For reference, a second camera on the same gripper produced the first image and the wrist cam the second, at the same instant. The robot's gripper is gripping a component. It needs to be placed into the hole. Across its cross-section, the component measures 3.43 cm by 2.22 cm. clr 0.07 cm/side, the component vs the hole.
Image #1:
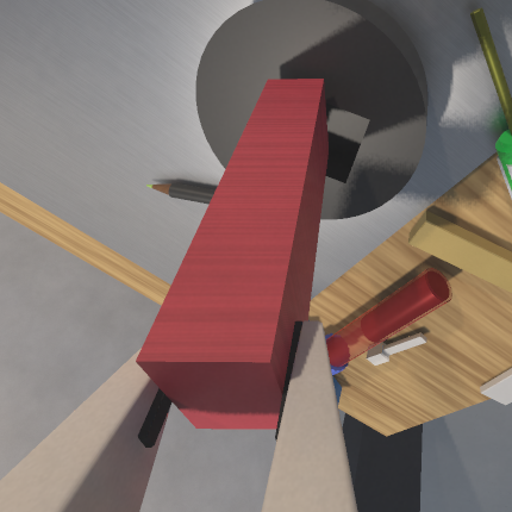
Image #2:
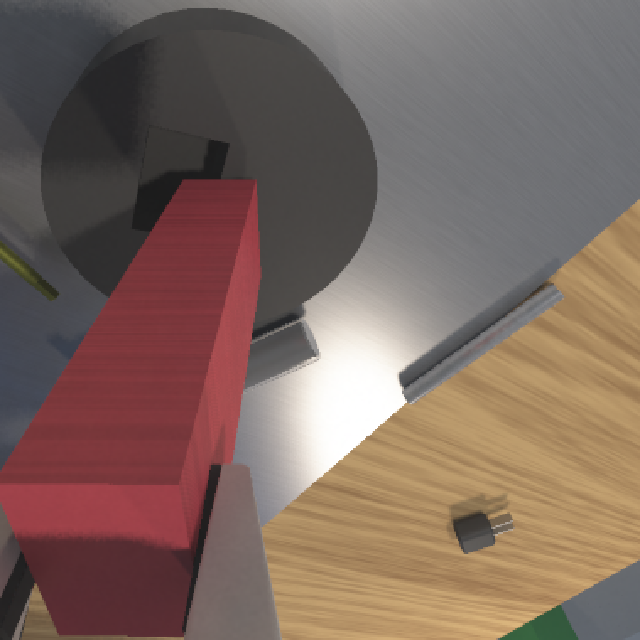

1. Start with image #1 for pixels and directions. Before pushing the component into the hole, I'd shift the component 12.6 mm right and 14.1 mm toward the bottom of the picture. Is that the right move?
Not yet. Swing the component's tail end 10 degrees left and 7 degrees toward the top of the picture, pivoting on its leading end. Turn it 18 degrees clockwise, as seen from its tail end. Then make that move, and guide it straight in.
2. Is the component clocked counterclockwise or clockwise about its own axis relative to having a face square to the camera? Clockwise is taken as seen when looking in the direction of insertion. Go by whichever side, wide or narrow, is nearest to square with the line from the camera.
Counterclockwise
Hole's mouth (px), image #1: (332, 144)
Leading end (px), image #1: (300, 116)
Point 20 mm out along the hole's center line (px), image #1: (321, 166)
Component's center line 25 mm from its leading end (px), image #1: (291, 150)
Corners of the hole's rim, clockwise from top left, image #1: (318, 99), (369, 119), (345, 183), (299, 166)
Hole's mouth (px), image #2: (178, 187)
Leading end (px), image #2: (224, 230)
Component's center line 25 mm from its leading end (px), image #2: (211, 267)
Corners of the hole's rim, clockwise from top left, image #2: (148, 124), (229, 143), (204, 241), (131, 228)
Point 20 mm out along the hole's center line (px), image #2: (176, 220)
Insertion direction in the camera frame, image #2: [-0.16, -0.57, 0.80]
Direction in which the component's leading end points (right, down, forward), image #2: [0.01, -0.48, 0.88]
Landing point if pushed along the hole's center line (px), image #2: (223, 223)
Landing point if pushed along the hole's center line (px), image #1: (303, 113)
